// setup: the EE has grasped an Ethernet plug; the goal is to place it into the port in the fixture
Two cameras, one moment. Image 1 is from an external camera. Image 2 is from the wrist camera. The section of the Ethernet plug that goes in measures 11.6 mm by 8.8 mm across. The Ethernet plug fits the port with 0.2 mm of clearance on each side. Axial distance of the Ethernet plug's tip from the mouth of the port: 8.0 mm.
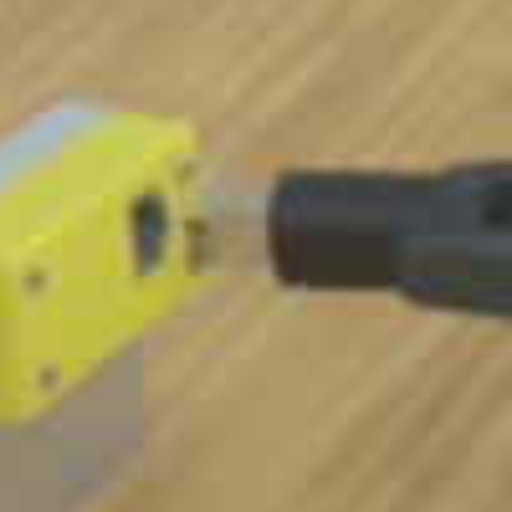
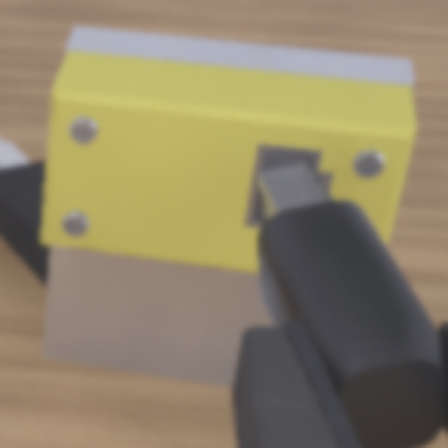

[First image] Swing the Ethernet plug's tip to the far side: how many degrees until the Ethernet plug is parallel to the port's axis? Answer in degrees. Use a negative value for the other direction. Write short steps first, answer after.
If it were straight, the Ethernet plug would be seen about 58° from end-on
It's seen about 72° from end-on
Its tail end leans 72 - 58 = 14° to the far side, so its tip points to the near side
=> 14
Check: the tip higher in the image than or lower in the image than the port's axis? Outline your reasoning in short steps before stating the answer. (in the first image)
Tip at (188, 226), port at (146, 232)
Gap along the axis ≈ 8.0 mm
Pushed straight in, it lands at (145, 219)
Its miss has a component of 13.1 px toward the top of the picture
Scale that way ≈ 6.39 px/mm
Offset = 13.1 / 6.39 = 2.1 mm
=> Higher
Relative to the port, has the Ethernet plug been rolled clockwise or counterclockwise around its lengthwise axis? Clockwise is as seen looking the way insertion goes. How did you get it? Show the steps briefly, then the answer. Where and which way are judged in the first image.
Across its tip, its midline runs from (182, 197) to (195, 255)
Matched to the port, that would run from (184, 192) to (192, 260)
So it's rolled about 14° counterclockwise
=> Counterclockwise
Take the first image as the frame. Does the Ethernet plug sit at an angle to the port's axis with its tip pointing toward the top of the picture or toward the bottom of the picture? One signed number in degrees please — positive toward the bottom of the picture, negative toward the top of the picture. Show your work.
Tip at (188, 226)
30 mm back along its center line: (374, 230)
If it were straight, that would be at (354, 253)
The difference has a component of 26.1 px toward the top of the picture
At about 6.56 px/mm, that's 26.1 / 6.56 = 4.0 mm
Its tail end leans asin(4.0 / 30) = 8° that way, so its tip points toward the bottom of the picture
=> 8
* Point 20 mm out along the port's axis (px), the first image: (254, 250)
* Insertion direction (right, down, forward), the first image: [-0.87, -0.10, 0.48]
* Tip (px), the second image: (284, 201)
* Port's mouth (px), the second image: (281, 189)
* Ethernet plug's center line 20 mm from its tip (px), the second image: (322, 276)
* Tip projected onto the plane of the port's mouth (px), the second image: (285, 176)
